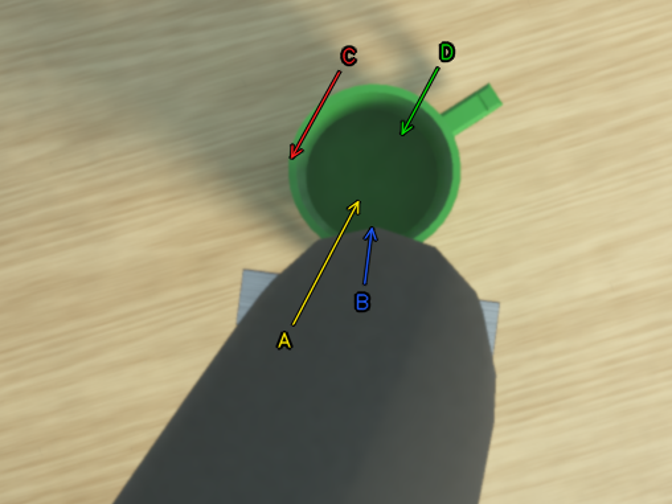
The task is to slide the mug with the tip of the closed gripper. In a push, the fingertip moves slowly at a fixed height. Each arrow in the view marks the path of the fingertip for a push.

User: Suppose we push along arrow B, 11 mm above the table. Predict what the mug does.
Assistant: It slides along with almost no turn.

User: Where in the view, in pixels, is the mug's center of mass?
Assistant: [383, 167]

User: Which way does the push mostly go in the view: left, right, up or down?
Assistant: up

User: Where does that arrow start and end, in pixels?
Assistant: From [364, 283] to [371, 228]
